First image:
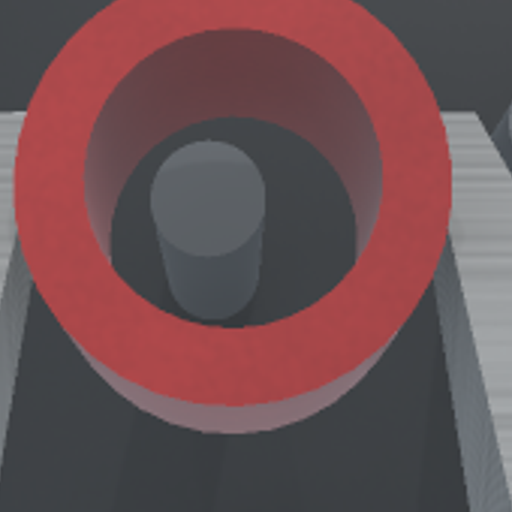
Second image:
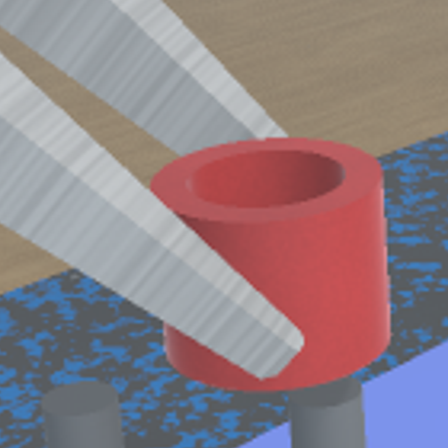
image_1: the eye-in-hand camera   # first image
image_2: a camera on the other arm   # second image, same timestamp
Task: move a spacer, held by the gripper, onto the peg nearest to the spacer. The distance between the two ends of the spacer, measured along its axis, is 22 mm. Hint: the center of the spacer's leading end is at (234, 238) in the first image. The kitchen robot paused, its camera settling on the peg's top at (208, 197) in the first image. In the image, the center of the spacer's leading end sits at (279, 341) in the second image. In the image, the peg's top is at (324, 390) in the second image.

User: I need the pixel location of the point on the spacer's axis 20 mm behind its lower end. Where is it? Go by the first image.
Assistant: (233, 178)
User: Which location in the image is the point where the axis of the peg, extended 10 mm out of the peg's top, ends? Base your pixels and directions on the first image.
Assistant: (206, 169)
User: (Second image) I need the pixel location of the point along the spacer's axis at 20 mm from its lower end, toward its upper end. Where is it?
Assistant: (268, 191)
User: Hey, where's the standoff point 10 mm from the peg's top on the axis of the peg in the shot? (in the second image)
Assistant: (319, 318)
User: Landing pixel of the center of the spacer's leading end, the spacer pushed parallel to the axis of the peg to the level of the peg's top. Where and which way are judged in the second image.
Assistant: (283, 395)
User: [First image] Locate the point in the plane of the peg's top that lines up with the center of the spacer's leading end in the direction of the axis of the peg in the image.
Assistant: (233, 256)
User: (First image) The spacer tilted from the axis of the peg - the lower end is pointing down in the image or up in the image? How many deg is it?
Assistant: 0°
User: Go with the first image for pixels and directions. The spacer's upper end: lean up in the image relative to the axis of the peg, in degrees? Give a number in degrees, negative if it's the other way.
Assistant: 0
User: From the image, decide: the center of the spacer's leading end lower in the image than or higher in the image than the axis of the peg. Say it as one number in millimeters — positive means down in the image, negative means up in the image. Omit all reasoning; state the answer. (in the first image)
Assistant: 4.6
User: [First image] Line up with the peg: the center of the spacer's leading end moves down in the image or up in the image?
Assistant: up
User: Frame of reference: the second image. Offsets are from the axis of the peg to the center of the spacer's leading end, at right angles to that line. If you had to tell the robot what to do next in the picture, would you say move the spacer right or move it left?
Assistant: I'd say move it right.
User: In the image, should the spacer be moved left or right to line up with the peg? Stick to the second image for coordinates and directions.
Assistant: Right
